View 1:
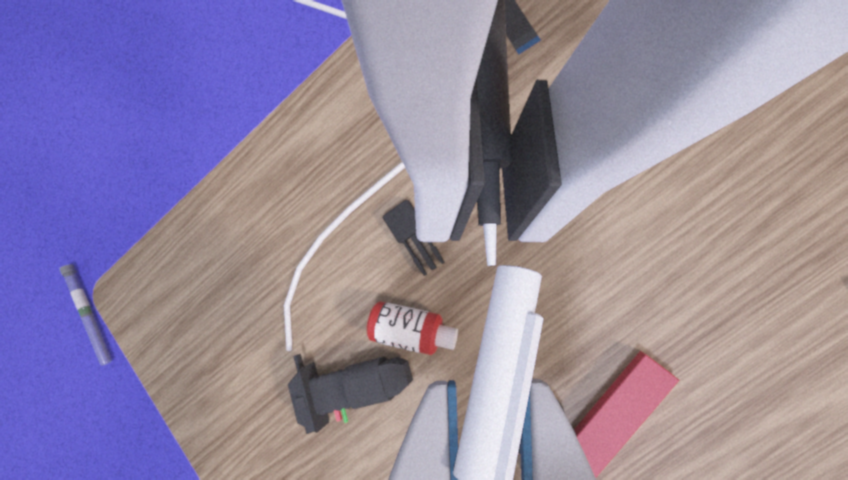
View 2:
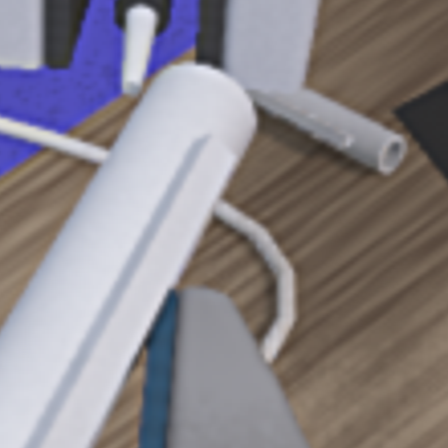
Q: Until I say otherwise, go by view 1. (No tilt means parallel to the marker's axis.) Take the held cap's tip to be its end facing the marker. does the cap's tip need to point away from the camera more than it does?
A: no
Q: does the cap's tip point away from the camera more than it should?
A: yes
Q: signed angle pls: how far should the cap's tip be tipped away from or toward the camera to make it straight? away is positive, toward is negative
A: -9°
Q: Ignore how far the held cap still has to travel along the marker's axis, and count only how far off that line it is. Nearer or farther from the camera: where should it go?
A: nearer
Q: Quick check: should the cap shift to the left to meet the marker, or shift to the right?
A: It should shift to the left.
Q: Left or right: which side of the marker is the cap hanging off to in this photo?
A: right
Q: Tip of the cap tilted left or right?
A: Right
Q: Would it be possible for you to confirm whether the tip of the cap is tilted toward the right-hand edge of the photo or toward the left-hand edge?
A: It is tilted toward the right-hand edge.
